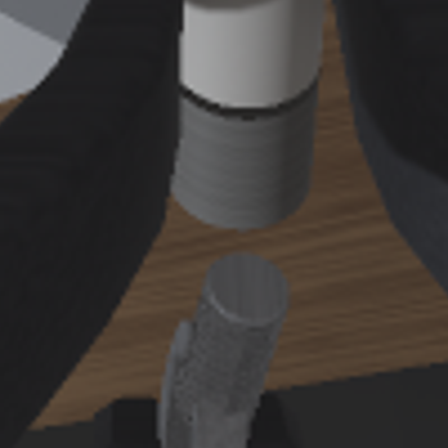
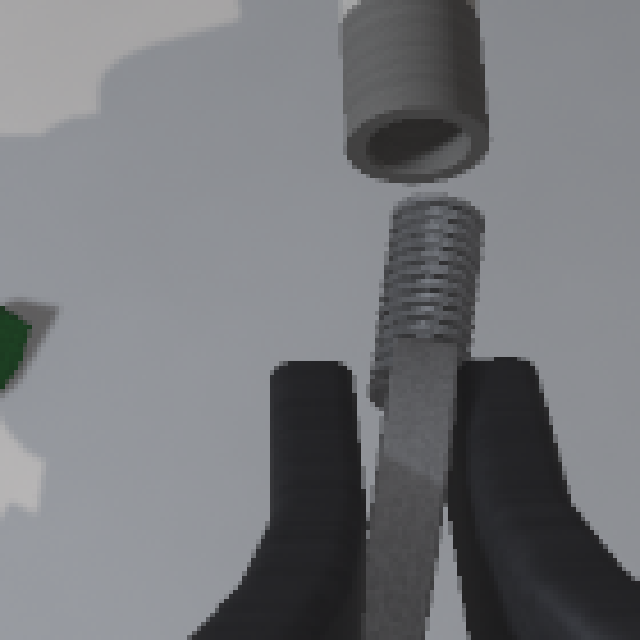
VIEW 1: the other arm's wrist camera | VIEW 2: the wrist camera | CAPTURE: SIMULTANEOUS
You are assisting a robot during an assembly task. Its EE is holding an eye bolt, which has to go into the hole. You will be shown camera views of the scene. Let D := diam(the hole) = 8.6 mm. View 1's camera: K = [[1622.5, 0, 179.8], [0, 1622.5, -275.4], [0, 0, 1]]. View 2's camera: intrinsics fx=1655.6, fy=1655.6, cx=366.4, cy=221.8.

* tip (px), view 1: [248, 285]
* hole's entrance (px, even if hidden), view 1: [239, 174]
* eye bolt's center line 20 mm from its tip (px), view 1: [207, 423]
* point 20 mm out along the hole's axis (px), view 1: [232, 324]
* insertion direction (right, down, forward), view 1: [0.01, -0.86, -0.51]
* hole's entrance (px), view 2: [417, 146]
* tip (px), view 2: [438, 215]
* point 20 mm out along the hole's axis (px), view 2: [431, 353]
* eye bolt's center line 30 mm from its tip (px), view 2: [397, 565]
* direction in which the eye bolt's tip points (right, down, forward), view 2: [0.12, -0.87, 0.48]
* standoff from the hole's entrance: 9.5 mm
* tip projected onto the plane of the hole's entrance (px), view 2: [431, 120]
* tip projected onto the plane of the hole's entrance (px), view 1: [252, 211]
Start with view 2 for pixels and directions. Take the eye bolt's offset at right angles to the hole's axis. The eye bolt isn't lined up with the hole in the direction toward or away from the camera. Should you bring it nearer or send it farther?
Farther
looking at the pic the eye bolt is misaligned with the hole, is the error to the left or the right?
to the right
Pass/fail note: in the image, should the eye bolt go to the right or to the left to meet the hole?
To the left
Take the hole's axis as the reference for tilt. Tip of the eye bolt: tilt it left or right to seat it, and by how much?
Left by 9°
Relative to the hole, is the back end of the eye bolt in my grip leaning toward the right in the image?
No
